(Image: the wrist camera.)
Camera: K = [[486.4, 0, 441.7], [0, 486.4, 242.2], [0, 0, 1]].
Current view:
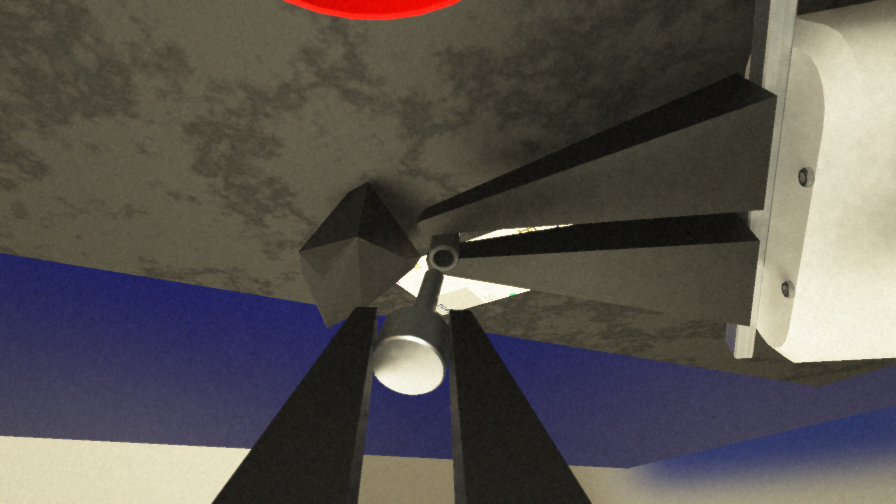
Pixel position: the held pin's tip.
(434, 276)
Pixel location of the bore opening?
(443, 259)
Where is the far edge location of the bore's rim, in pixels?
(442, 267)
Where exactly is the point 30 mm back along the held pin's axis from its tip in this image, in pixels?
(414, 342)
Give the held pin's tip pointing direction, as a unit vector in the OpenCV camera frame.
[0.15, -0.48, 0.87]
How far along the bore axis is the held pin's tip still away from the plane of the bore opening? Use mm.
11 mm
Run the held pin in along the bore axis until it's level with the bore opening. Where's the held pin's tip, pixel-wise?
(436, 257)
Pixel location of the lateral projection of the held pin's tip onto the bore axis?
(442, 278)
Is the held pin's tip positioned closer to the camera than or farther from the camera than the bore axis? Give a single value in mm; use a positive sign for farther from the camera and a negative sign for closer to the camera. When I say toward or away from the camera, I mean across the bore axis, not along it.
0
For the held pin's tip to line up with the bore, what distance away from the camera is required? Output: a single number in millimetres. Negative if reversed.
0
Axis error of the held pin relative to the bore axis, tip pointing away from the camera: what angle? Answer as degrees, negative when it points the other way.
0
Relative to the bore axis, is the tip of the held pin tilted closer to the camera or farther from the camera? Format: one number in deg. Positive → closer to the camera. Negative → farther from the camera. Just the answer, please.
0
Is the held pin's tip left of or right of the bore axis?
Left
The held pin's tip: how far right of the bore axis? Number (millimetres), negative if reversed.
-2
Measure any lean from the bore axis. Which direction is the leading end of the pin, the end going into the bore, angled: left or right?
right
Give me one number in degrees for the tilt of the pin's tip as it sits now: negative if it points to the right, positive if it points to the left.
-6°
